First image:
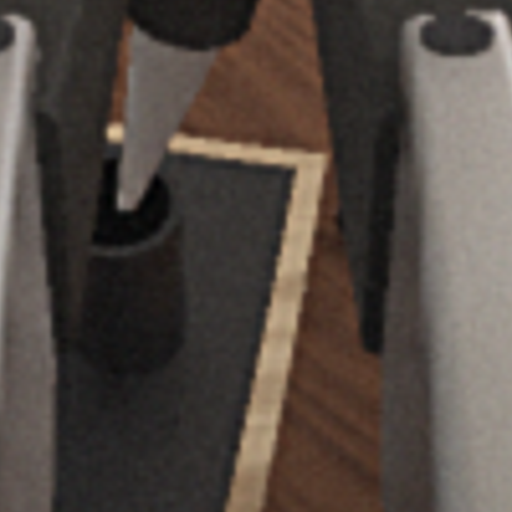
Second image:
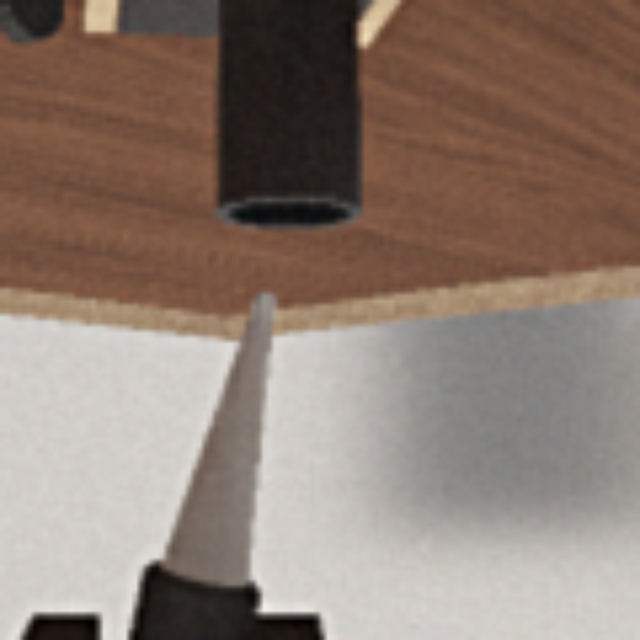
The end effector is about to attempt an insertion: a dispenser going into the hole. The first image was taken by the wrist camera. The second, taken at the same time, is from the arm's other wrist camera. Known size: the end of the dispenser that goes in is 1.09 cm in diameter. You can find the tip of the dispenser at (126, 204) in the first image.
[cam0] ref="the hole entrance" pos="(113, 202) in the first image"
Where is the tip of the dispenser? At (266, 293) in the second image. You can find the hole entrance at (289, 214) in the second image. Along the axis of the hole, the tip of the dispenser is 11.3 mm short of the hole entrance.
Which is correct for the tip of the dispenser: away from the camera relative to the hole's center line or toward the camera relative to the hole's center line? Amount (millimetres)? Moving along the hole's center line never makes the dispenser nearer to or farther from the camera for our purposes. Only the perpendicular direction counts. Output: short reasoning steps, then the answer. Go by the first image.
The first image: tip at (126, 204), hole at (113, 202)
The second image: tip at (266, 293), hole at (289, 214)
Let g be the gap along the axis, d the offset away from the first image's camera, and s the offset to the right in the first image
s ≈ 1.6 mm
In the first image it looks -0.4 mm out along the axis: 0.57 g + 0.82 d - 0.01 s = -0.4
In the second image it looks 9.3 mm out along the axis: 0.98 g + 0.22 d + 0.03 s = 9.3
Solving: g = 11.3 mm, d = -8.3 mm
Final answer: Toward, 8.3 mm

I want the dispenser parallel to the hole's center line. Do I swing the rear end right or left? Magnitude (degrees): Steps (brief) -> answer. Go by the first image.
Tip at (126, 204)
30 mm back along its center line: (176, 37)
If it were straight, that would be at (112, 54)
The difference has a component of 65.8 px right
At about 9.22 px/mm, that's 65.8 / 9.22 = 7.1 mm
Its rear end leans asin(7.1 / 30) = 14° that way, so its tip points left
Final answer: Left, 14°

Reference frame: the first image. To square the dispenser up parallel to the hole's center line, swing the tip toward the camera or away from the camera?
Away

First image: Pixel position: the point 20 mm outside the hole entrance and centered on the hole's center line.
(104, 115)

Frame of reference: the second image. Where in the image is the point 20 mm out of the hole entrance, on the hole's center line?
(290, 374)

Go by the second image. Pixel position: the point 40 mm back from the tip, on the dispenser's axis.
(193, 621)

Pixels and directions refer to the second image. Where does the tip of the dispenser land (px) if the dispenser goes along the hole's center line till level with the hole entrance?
(266, 199)

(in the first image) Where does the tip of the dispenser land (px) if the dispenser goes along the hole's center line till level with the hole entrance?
(131, 250)

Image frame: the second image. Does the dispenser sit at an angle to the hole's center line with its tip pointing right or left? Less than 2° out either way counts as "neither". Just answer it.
Right

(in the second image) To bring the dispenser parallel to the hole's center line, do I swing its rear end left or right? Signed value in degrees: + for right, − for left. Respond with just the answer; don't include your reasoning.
13
